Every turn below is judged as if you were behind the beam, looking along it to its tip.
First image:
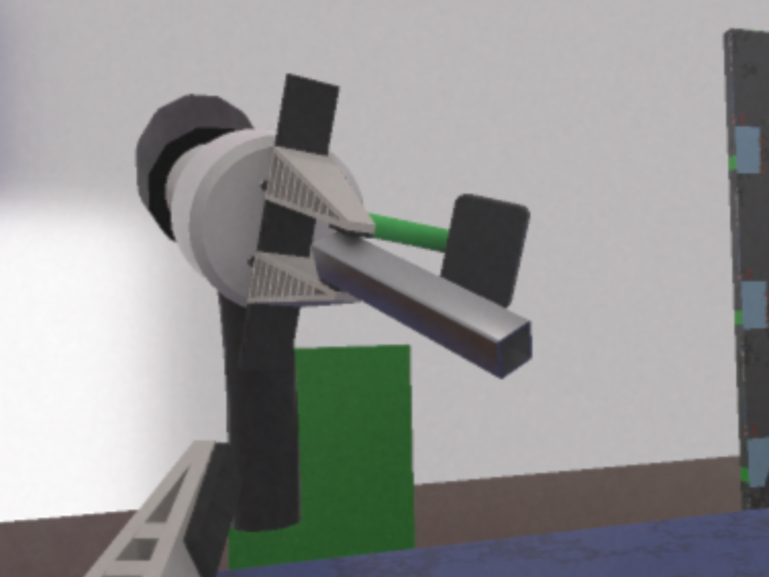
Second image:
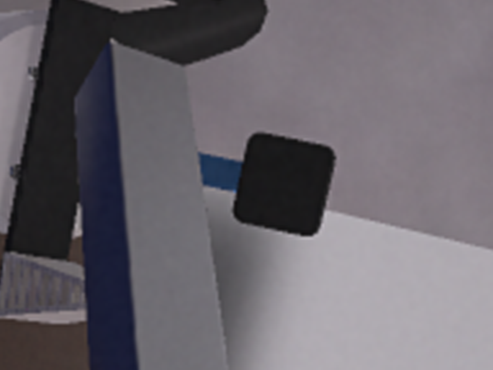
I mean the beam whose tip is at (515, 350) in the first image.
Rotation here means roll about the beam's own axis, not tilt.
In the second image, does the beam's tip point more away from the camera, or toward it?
away
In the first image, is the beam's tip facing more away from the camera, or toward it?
toward
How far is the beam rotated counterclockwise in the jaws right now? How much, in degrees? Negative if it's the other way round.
-28.0
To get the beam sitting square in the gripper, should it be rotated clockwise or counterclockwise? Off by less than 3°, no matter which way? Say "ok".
counterclockwise
